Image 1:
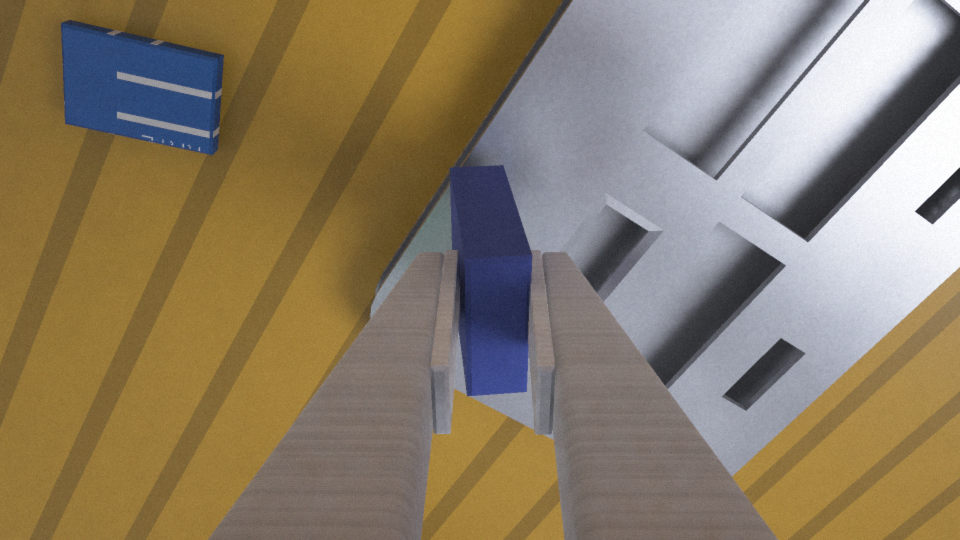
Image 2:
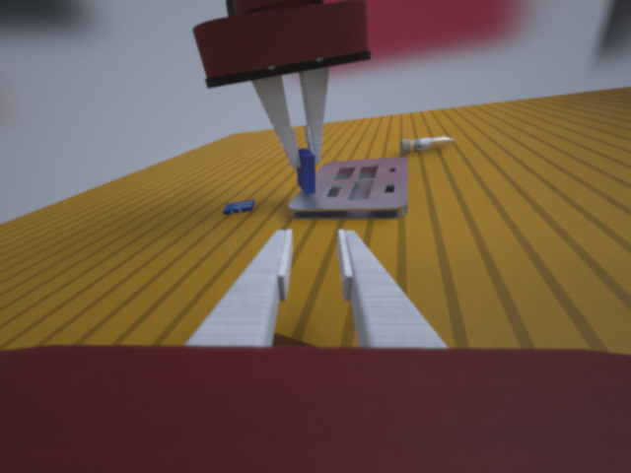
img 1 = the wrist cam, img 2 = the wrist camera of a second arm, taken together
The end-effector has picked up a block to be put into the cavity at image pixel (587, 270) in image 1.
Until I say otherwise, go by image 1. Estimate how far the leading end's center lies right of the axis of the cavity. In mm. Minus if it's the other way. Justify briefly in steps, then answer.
Leading end at [476, 227], cavity at [587, 270]
Gap along the axis ≈ 3.3 mm
Pushed straight in, it lands at [476, 220]
Its miss has a component of 102.1 px left
Scale that way ≈ 5.04 px/mm
Offset = 102.1 / 5.04 = 20.3 mm
=> -20.3
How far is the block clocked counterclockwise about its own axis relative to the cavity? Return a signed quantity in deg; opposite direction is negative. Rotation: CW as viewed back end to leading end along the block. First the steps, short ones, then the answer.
Across its leading end, its midline runs from [455, 228] to [498, 226]
Matched to the cavity, that would run from [458, 217] to [494, 236]
So it's rolled about 33° counterclockwise
=> +33
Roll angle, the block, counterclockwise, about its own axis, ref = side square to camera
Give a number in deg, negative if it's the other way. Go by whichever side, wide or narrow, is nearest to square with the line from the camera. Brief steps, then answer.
Across its leading end, its midline runs from [455, 228] to [498, 226]
Square to the camera, that would run from [455, 231] to [497, 223]
So it's rolled about 10° clockwise
=> -10
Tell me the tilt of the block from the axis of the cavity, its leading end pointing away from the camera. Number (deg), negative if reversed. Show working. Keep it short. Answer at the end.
Leading end at [476, 227]
30 mm back along its center line: [495, 318]
If it were straight, that would be at [475, 308]
The difference has a component of 13.9 px away from the camera
At about 5.53 px/mm, that's 13.9 / 5.53 = 2.5 mm
Its back end leans asin(2.5 / 30) = 5° that way, so its leading end points towards the camera
=> -5
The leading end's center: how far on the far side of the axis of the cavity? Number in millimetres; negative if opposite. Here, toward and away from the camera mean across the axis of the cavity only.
-14.7
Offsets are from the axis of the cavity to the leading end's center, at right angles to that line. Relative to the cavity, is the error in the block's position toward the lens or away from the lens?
Toward the lens
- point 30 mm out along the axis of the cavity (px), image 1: [611, 355]
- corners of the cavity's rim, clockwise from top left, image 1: [607, 206], [649, 233], [569, 329], [528, 305]
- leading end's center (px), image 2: [306, 189]
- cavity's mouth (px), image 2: [333, 190]
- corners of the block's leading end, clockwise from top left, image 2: [298, 185], [307, 184], [314, 193], [305, 194]
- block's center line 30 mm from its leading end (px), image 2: [305, 155]
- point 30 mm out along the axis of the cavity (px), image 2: [330, 156]
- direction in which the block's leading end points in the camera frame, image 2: [0.03, 0.86, 0.51]
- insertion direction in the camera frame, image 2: [0.14, 0.87, 0.48]
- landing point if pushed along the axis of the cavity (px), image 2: [306, 192]
